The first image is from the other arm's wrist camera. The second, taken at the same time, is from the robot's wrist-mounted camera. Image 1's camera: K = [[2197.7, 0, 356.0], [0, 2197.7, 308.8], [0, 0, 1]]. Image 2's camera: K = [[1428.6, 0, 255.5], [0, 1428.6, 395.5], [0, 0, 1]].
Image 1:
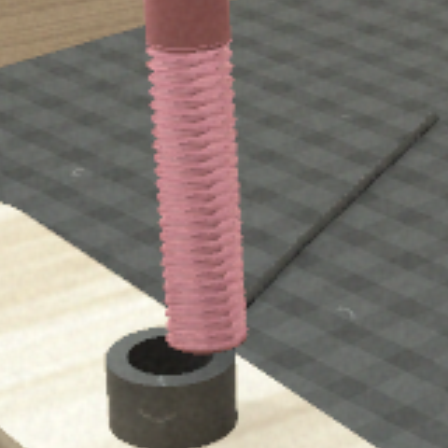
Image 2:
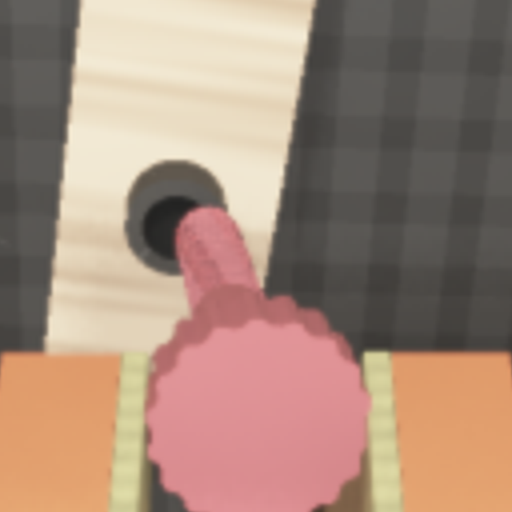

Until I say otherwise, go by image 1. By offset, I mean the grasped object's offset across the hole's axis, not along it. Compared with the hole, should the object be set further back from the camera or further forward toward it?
Further forward

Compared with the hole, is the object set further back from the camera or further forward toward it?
Further back

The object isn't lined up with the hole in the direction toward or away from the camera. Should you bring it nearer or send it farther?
Nearer

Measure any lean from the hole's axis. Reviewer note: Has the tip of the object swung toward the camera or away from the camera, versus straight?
The tip has swung 6° toward the camera.

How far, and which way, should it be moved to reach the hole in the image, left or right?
3.6 mm left

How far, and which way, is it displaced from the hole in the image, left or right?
3.6 mm right

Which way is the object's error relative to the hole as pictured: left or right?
Right
